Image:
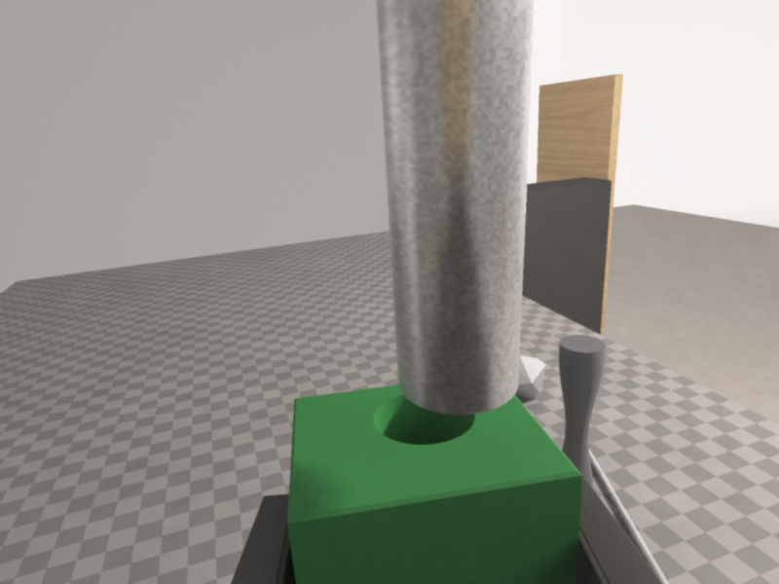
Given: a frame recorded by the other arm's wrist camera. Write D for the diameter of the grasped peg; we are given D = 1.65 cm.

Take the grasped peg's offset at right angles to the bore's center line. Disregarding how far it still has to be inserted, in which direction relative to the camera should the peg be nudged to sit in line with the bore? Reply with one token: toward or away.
away
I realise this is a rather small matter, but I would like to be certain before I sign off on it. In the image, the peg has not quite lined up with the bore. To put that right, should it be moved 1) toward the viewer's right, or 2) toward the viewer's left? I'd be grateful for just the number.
2
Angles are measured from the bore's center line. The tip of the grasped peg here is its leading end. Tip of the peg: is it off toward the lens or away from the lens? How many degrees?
Away from the lens, 5°
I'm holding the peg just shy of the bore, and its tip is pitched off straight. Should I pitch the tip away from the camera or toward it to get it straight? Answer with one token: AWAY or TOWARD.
TOWARD
